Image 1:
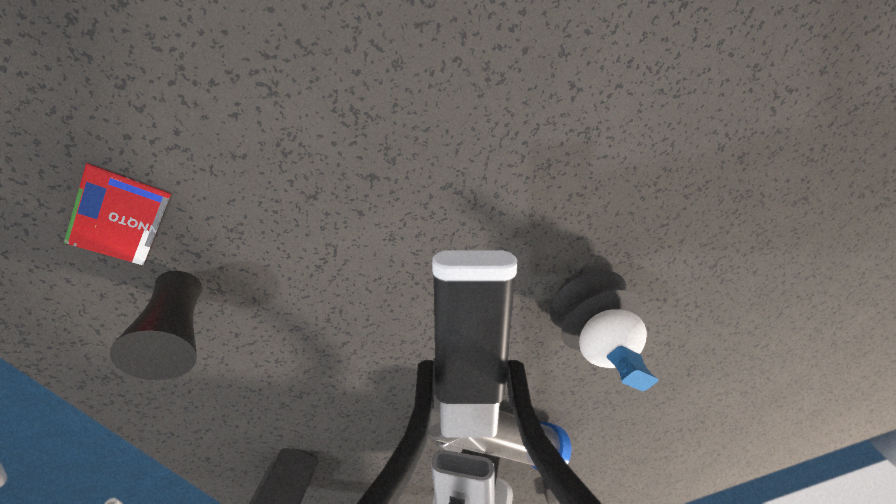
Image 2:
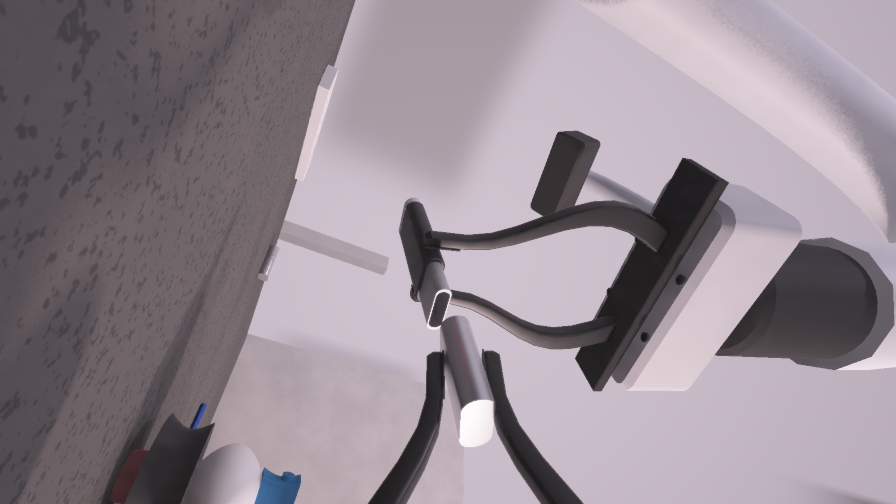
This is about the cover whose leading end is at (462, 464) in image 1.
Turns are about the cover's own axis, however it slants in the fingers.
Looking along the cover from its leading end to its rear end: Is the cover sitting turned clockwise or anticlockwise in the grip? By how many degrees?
Anticlockwise, 1°
